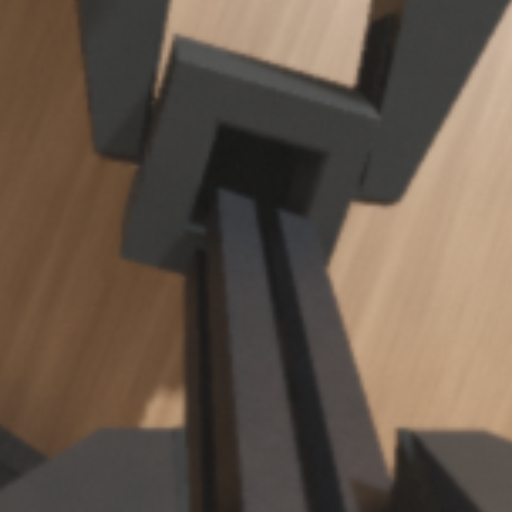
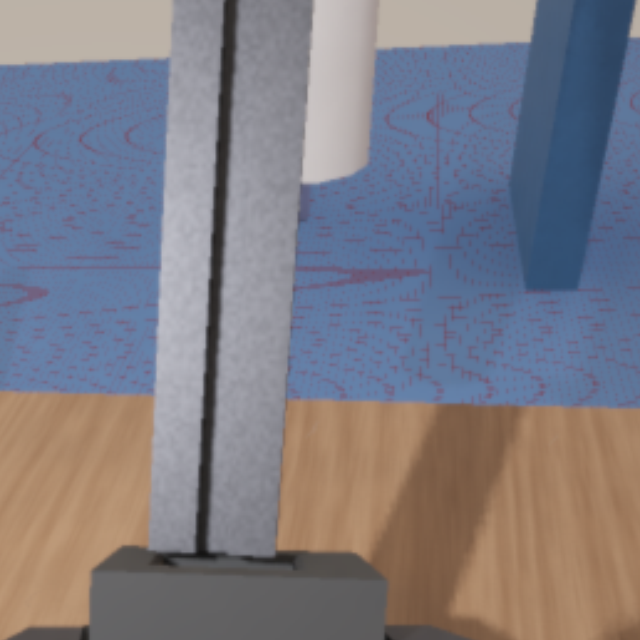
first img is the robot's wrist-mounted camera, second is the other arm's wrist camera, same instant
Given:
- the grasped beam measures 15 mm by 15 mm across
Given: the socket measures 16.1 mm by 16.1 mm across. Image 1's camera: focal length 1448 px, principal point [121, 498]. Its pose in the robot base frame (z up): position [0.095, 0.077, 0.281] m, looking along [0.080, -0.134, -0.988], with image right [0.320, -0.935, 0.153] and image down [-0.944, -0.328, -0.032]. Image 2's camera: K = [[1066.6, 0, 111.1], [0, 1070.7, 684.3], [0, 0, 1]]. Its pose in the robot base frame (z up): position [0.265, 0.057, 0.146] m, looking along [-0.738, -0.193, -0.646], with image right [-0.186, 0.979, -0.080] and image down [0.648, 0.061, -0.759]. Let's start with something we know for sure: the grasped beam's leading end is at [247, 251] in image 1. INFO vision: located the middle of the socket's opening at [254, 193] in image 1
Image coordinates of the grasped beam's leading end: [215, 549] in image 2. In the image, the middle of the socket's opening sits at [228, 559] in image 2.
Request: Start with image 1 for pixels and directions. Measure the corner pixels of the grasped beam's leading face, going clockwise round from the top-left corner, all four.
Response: [217, 188], [313, 221], [276, 312], [183, 281]

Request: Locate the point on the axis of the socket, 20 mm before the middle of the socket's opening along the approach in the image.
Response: [263, 227]

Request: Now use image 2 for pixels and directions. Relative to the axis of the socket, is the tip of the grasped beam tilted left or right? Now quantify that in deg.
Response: Left, 1.0 degrees

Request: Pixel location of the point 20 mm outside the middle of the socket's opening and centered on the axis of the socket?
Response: [235, 382]

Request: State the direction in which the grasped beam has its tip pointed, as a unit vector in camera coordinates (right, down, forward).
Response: [-0.04, 0.98, 0.20]

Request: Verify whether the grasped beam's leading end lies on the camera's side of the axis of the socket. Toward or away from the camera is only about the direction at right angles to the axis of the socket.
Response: No

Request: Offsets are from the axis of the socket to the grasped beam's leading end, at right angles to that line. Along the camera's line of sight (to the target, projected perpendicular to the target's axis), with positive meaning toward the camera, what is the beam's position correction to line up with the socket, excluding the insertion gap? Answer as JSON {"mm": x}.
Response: {"mm": 9}

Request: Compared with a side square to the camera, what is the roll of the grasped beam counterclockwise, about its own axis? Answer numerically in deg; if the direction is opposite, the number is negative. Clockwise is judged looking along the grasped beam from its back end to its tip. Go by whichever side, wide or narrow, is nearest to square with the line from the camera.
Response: -3.8

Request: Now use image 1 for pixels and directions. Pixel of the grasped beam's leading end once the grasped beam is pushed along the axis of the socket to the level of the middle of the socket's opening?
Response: [247, 250]

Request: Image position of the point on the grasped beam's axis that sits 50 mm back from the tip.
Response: [263, 369]

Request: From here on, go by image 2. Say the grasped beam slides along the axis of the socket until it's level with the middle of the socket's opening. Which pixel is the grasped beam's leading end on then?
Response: [215, 552]

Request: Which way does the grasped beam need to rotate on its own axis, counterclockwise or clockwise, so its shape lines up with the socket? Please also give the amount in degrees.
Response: Counterclockwise, 2.7 degrees

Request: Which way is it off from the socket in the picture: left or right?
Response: Left

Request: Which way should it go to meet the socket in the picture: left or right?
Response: Right

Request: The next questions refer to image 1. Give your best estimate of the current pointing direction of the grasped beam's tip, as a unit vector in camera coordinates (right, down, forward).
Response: [0.04, -0.43, 0.90]

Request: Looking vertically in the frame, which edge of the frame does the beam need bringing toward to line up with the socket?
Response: The top edge

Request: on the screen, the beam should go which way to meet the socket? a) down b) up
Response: b

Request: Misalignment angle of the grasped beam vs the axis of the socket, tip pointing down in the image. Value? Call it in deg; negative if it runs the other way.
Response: -0.7
